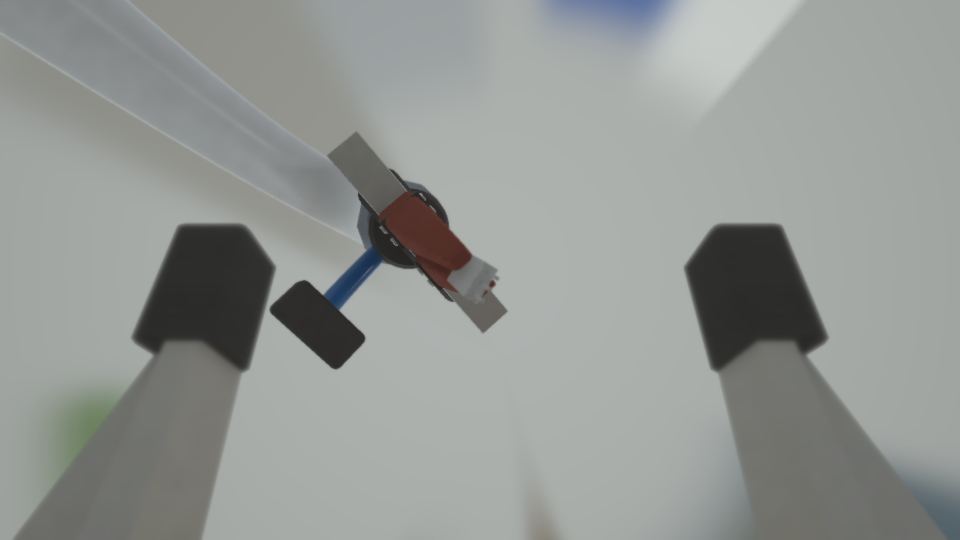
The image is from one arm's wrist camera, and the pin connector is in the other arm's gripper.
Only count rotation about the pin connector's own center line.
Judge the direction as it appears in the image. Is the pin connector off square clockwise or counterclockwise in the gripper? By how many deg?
17° counterclockwise
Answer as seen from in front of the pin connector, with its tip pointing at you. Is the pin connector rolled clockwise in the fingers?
No
